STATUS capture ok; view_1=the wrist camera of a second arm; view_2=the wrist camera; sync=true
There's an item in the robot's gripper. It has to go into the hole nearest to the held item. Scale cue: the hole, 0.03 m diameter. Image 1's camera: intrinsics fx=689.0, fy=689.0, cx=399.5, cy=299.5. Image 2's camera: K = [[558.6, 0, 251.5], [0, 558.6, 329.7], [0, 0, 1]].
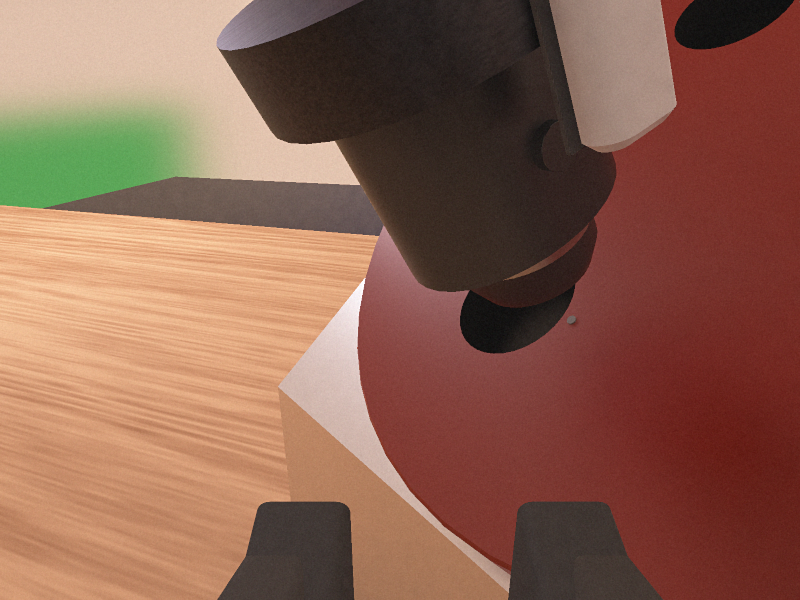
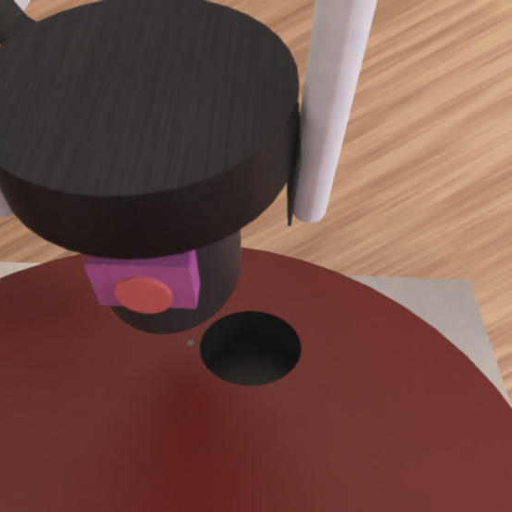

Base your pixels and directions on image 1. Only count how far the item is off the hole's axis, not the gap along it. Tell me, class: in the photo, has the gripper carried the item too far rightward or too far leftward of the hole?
It has carried it too far rightward.
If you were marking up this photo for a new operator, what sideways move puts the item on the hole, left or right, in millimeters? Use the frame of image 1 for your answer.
Left, 7.4 mm
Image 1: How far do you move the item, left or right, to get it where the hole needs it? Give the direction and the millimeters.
7.4 mm left
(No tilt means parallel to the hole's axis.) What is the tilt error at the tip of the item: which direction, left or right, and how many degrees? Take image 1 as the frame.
Left, 11°
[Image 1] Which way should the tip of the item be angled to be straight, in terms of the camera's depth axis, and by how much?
Away from the camera, 4°
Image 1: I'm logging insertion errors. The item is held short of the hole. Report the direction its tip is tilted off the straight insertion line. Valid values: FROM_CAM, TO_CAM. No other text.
TO_CAM
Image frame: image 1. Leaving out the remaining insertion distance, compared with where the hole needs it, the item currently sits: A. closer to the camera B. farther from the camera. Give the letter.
A
